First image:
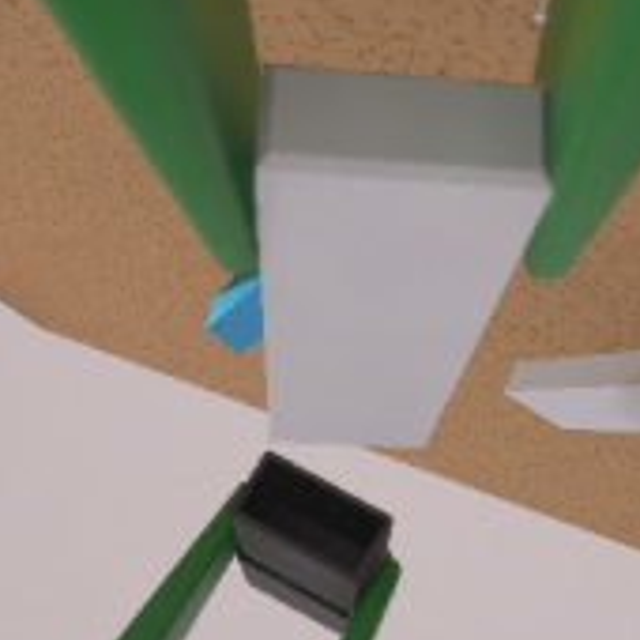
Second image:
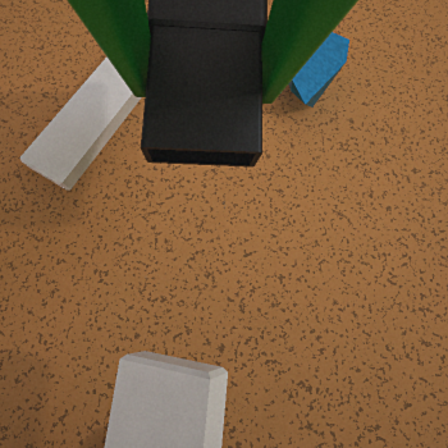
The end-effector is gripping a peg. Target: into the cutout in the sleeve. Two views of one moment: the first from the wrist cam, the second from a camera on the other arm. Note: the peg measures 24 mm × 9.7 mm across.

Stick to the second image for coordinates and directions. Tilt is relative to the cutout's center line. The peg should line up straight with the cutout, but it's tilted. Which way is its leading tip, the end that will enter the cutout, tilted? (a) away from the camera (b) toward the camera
a
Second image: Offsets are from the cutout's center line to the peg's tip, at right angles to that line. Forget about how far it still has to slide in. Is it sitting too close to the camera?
No
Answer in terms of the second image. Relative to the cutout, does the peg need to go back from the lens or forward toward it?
Forward toward the lens, 6.1 mm.
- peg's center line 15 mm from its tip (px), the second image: [164, 436]
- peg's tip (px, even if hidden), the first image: [348, 417]
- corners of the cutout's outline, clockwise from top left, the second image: [147, 148], [255, 153], [249, 165], [152, 161]
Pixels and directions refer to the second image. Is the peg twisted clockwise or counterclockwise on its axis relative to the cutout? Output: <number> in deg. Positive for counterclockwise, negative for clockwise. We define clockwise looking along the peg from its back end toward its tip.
+28
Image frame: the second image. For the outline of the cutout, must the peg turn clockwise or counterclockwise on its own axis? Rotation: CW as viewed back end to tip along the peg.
clockwise
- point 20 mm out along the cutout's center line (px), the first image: [309, 486]
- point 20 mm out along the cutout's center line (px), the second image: [198, 236]
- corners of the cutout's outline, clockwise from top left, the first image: [269, 458], [385, 520], [354, 574], [237, 510]
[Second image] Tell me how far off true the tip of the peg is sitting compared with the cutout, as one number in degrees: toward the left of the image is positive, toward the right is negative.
-5°
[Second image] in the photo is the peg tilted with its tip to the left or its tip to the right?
right
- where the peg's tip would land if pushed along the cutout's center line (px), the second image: [185, 162]
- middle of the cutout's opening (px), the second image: [201, 157]
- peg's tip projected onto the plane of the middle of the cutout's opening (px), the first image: [345, 500]
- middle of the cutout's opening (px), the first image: [311, 515]
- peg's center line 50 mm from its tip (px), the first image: [371, 303]
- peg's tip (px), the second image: [174, 360]
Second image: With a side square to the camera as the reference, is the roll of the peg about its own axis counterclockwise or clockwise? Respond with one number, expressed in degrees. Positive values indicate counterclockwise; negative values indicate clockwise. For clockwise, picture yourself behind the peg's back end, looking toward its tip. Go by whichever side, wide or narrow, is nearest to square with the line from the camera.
+29
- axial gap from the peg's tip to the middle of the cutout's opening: 48.3 mm
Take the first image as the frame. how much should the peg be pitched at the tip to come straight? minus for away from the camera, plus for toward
+5°
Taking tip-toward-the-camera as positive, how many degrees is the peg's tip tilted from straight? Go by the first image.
-5 degrees
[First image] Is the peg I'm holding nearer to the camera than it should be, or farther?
It's farther than it should be.
